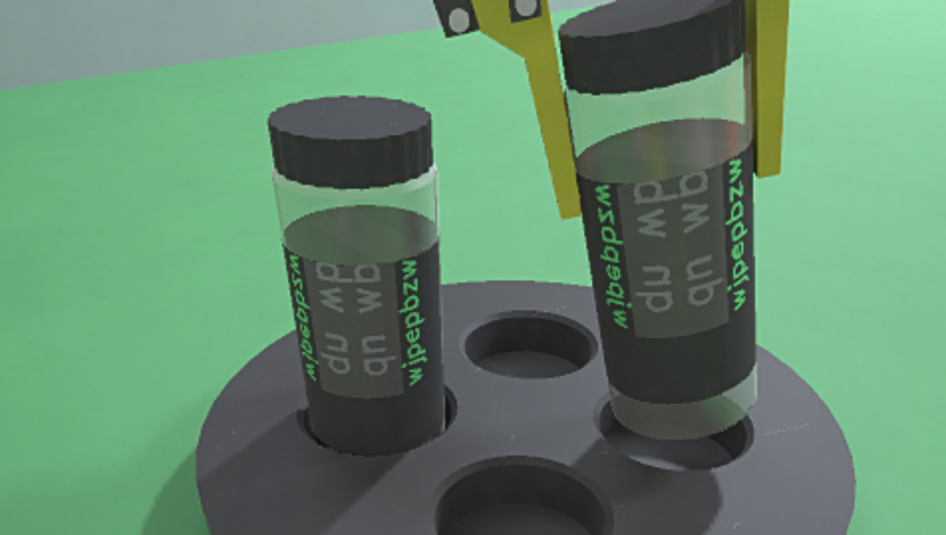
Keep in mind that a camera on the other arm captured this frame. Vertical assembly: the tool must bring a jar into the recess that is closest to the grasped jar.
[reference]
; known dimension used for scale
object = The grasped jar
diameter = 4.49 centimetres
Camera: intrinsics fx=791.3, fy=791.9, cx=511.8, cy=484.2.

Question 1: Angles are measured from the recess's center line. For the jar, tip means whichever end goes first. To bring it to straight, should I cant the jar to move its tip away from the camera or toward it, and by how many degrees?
Tip toward the camera, 4°
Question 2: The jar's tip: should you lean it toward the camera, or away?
toward
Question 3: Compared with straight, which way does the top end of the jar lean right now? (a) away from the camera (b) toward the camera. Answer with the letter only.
b
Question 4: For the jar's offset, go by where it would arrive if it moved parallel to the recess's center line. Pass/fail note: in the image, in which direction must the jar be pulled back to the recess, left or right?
Left
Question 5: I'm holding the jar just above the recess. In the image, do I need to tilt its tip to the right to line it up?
No
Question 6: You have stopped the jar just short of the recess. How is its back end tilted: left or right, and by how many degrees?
Left, 13°
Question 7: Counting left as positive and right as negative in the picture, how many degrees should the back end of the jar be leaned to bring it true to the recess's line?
-13°
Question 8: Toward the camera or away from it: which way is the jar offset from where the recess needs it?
Toward
